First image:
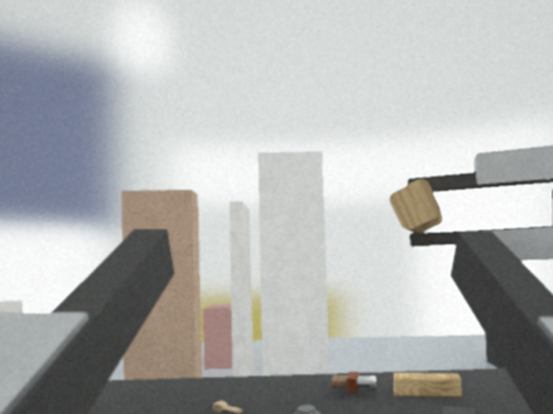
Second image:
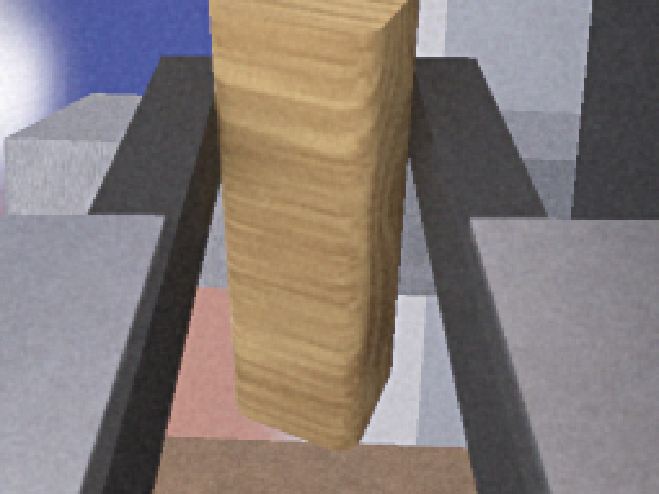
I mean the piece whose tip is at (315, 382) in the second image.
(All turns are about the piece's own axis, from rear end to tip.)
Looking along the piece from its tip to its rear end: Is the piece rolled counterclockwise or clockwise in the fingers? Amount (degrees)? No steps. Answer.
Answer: Counterclockwise, 23.1°

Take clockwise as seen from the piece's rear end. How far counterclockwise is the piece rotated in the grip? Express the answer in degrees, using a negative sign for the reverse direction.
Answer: -23.1

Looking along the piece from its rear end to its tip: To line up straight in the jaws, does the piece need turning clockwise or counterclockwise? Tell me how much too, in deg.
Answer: Counterclockwise, 23.1°
